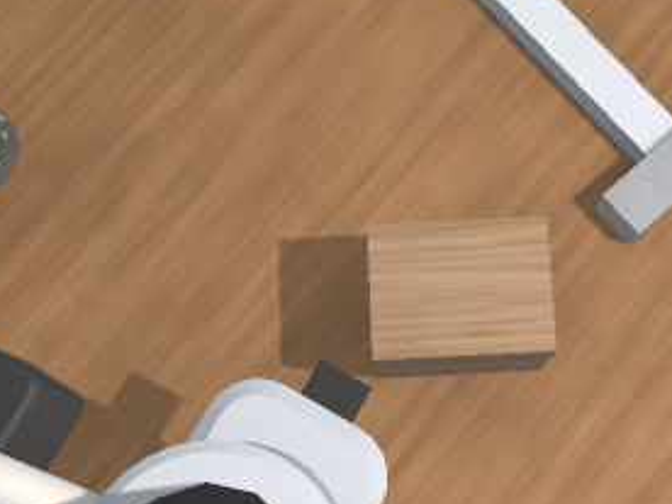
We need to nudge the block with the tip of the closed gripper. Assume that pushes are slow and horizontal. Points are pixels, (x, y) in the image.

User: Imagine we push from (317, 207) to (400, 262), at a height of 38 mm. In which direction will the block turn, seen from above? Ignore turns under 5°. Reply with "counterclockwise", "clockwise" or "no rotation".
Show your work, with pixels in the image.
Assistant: In the image, it goes mostly right.
The center of mass is at (458, 302).
The push's line passes through the center of mass.
Pushing right, through the center of mass, slides it with almost no turn.
Answer: no rotation
